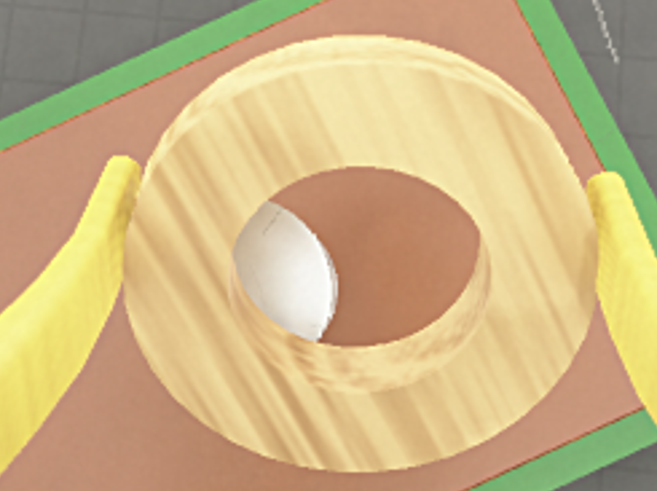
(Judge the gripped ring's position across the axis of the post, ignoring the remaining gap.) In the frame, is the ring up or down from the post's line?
It's up from the line in the frame.
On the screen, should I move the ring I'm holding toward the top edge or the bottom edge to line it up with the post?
bottom
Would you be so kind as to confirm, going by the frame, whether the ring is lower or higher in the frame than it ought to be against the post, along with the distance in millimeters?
Higher, 5.4 mm
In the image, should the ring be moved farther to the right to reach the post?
No
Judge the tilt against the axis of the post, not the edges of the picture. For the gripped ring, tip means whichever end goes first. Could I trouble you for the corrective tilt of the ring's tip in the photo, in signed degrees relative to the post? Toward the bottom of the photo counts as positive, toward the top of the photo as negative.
+33°
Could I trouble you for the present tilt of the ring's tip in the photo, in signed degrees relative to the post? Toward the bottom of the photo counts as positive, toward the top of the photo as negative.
-33°
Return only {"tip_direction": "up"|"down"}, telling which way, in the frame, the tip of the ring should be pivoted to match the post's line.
{"tip_direction": "down"}
